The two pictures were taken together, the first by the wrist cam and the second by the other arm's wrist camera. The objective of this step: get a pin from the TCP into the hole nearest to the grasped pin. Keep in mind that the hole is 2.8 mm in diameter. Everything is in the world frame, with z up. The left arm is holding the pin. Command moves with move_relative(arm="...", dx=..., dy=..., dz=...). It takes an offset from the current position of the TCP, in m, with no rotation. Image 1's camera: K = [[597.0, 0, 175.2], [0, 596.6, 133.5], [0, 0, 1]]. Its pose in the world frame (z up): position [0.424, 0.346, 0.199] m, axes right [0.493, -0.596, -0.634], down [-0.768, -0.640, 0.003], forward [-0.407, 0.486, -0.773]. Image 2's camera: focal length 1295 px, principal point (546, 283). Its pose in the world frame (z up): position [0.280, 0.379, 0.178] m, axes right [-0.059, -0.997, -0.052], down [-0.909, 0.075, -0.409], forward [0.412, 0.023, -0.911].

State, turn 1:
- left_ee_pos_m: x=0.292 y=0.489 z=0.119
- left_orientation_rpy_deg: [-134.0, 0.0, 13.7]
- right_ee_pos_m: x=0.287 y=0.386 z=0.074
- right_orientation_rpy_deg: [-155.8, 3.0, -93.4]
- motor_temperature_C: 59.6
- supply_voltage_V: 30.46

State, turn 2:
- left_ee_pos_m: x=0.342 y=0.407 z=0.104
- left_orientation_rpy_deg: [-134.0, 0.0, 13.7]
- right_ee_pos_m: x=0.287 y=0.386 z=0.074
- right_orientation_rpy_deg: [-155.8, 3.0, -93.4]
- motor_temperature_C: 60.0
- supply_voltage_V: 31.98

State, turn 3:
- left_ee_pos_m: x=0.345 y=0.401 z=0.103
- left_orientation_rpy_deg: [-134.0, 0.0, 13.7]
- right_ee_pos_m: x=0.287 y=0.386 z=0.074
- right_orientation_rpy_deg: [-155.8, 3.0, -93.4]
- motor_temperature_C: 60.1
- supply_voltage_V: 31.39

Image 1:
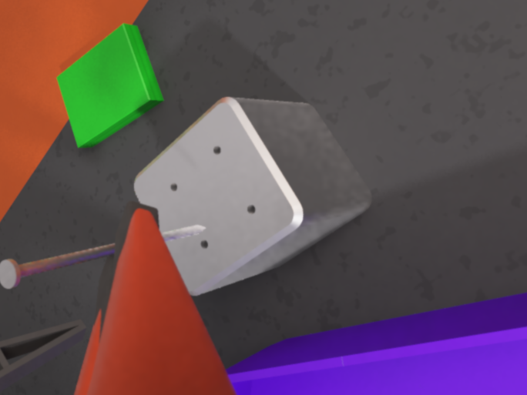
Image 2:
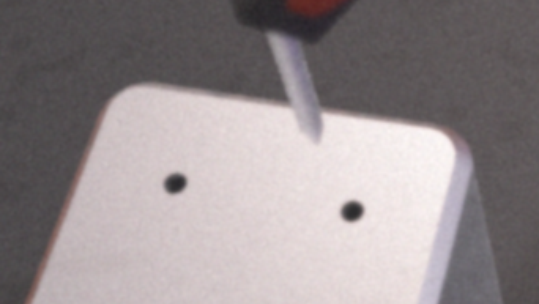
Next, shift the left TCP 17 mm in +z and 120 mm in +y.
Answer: move_relative(arm="left", dx=0.000, dy=0.120, dz=0.017)

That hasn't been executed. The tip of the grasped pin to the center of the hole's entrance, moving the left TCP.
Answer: move_relative(arm="left", dx=0.003, dy=0.001, dz=-0.020)

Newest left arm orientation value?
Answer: [-134.0, 0.0, 13.7]
